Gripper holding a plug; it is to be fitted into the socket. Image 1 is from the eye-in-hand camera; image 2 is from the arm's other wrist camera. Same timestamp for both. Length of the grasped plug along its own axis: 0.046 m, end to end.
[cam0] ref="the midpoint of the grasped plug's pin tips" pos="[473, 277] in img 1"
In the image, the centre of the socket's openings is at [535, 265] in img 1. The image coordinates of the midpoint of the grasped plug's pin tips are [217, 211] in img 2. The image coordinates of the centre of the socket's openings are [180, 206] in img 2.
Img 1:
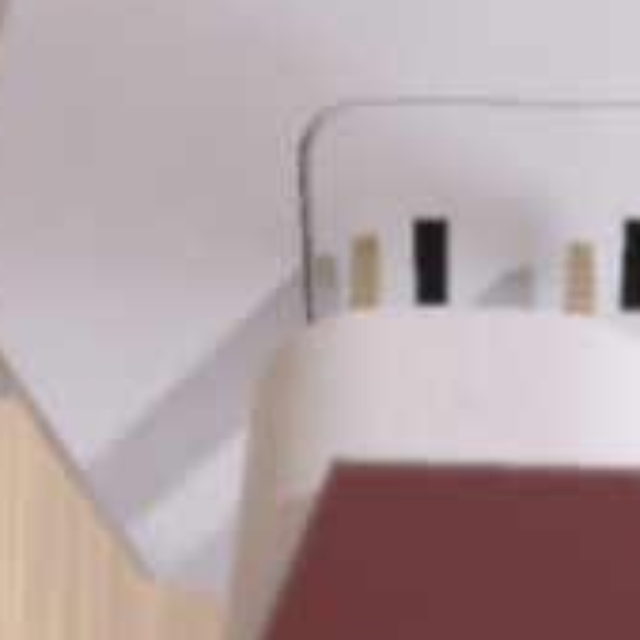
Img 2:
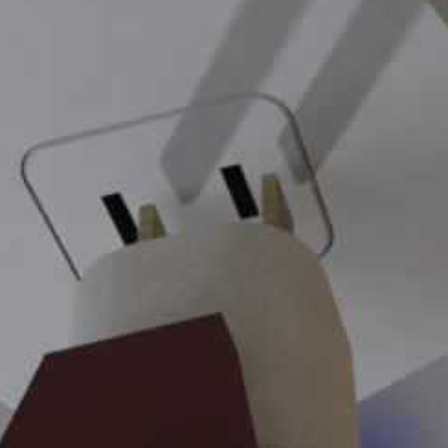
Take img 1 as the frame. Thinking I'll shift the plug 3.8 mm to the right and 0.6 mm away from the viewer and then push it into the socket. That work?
No. Swing the plug's tail end 2.4° to the right and 2.5° toward the viewer, pivoting on its tip. Then make that move, and push it straight in.
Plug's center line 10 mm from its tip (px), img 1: [470, 383]
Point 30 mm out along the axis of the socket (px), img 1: [558, 592]
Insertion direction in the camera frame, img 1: [-0.07, -0.71, 0.70]
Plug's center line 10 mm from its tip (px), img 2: [216, 275]
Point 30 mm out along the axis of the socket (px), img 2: [165, 427]
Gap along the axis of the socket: 1.7 mm
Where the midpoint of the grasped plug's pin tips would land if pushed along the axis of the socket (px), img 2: [217, 200]
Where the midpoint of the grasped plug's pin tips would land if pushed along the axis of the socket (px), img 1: [472, 260]
